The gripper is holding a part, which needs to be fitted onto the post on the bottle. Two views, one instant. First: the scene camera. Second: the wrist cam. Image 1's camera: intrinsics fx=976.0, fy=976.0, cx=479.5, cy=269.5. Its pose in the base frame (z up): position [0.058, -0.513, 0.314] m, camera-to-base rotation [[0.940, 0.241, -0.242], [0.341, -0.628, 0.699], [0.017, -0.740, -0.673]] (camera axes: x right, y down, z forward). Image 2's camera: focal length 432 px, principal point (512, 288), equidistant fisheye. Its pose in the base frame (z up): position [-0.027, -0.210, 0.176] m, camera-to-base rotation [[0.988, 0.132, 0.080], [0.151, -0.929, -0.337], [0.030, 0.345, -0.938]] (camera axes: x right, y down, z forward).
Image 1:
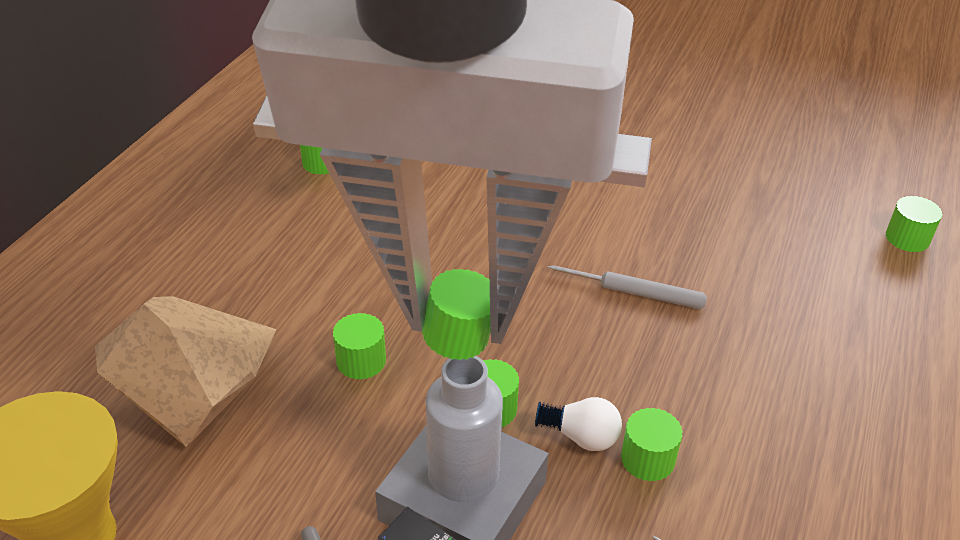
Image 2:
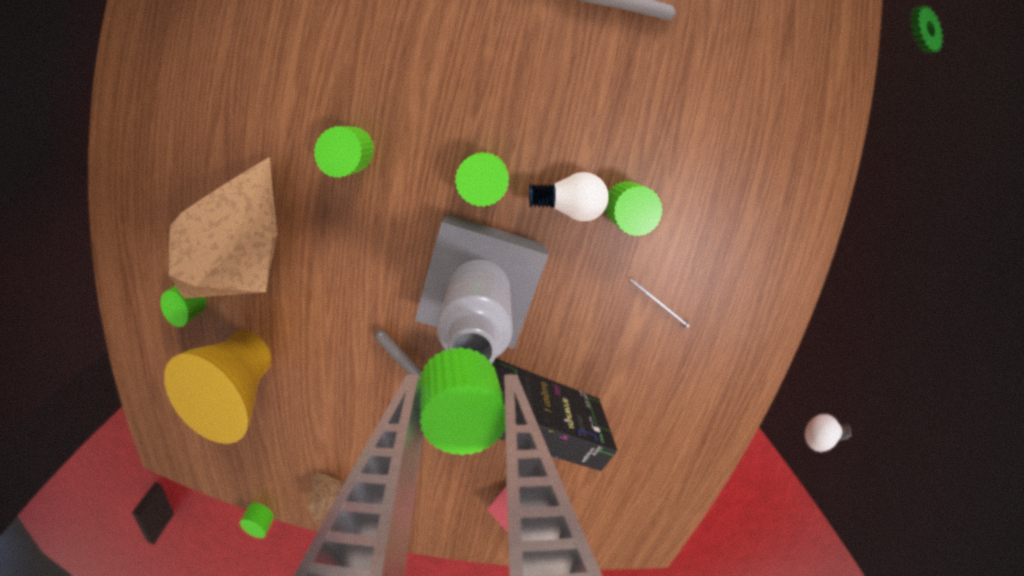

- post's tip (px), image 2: (472, 351)
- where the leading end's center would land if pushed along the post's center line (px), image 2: (462, 352)
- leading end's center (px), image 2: (458, 381)
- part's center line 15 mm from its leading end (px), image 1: (462, 305)
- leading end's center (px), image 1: (455, 333)
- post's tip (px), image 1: (464, 370)
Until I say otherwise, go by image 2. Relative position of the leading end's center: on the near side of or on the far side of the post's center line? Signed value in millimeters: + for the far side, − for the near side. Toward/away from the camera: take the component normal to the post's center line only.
+1
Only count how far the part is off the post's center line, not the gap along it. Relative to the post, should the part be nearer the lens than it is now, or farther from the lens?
Nearer
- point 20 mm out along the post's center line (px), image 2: (468, 381)
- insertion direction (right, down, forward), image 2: [-0.03, -0.34, 0.94]
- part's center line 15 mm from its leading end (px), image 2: (462, 409)
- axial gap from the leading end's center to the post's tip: 19 mm
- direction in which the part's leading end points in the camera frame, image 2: [-0.19, -0.34, 0.92]
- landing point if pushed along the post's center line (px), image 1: (455, 369)
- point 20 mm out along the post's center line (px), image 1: (464, 332)
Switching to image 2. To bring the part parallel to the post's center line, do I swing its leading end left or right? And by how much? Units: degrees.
right, 9 deg
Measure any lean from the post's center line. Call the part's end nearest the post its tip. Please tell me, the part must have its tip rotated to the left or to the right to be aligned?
To the right.
